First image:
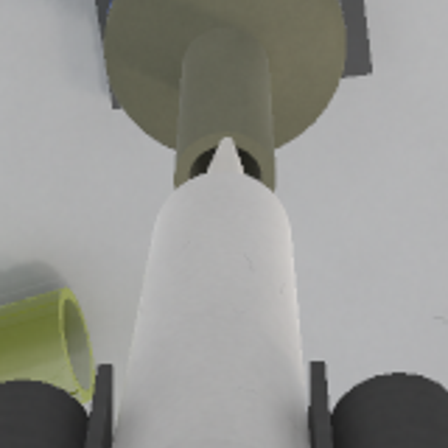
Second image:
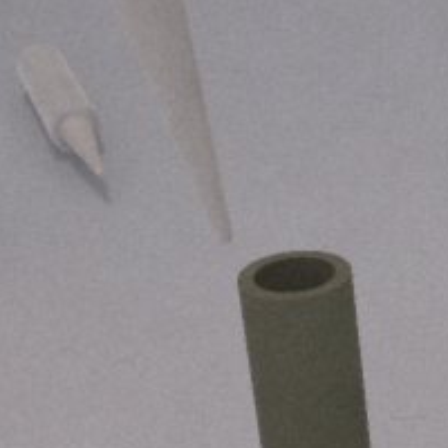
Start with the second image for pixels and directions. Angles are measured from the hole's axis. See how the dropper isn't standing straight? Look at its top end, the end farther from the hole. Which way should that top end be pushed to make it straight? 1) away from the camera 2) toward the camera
1

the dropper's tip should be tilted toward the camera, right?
yes

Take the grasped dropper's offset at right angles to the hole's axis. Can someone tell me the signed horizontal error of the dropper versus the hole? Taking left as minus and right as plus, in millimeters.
-7 mm

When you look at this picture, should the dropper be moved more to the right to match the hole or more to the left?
right

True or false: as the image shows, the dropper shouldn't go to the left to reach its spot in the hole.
True

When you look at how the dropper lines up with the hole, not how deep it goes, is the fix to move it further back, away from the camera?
Yes

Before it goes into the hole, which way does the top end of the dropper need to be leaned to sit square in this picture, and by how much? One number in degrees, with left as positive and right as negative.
-8°

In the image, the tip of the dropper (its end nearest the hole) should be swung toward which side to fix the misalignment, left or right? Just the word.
left
